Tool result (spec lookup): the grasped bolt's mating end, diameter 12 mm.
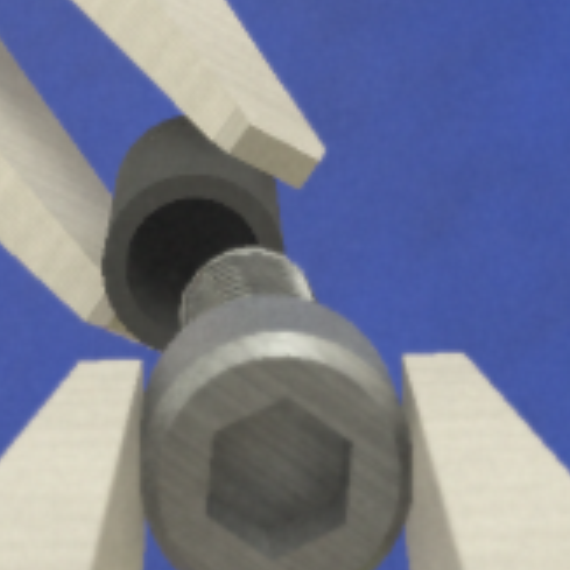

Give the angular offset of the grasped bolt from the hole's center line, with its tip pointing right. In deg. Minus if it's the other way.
-2

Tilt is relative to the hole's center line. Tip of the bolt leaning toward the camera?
No

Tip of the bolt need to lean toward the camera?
Yes
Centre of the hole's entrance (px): (193, 266)
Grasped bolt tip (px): (248, 315)
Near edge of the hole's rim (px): (192, 197)
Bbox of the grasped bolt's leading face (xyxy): [180, 247, 316, 384]
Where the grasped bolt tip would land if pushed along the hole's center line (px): (245, 264)
